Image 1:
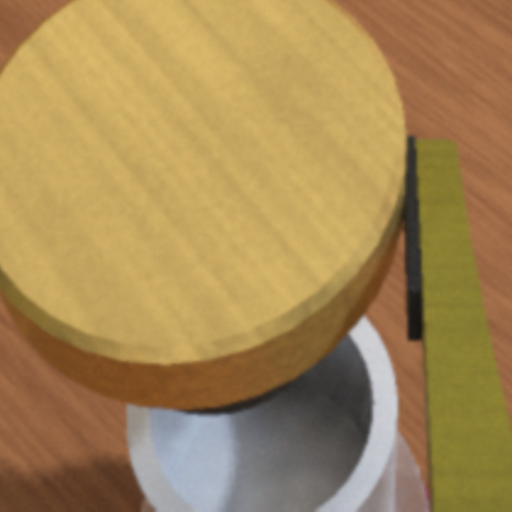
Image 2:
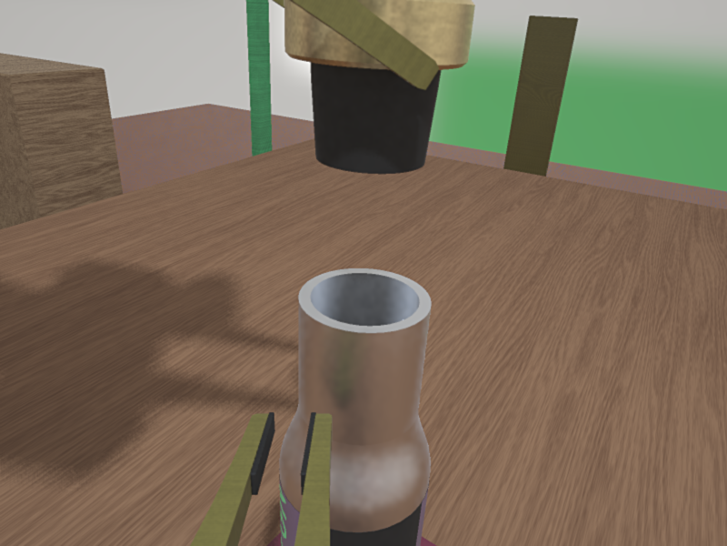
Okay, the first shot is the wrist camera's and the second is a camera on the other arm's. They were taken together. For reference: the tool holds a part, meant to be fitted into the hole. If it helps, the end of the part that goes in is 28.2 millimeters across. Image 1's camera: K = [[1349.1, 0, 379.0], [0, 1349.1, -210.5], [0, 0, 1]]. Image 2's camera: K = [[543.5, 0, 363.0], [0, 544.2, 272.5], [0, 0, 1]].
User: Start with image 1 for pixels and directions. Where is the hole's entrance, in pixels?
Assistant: (262,405)
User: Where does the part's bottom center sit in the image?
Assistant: (219,291)
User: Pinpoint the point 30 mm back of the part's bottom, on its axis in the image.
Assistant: (190,158)
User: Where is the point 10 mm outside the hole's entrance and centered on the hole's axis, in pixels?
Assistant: (257,376)
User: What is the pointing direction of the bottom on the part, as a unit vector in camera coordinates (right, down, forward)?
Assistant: [0.00, 0.68, 0.73]
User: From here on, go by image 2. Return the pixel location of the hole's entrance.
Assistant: (365,297)
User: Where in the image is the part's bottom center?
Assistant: (370,158)
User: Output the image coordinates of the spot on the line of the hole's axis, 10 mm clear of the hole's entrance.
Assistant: (367,262)
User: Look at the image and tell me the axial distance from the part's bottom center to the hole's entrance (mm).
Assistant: 35.8 mm
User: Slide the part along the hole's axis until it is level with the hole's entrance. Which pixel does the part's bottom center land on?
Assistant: (362,292)
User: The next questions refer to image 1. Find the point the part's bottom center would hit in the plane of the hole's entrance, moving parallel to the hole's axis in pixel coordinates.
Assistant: (243,406)
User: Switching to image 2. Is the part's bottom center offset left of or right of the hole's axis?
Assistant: left
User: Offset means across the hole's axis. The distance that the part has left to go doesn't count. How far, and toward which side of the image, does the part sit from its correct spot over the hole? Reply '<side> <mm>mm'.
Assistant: left 0.7mm
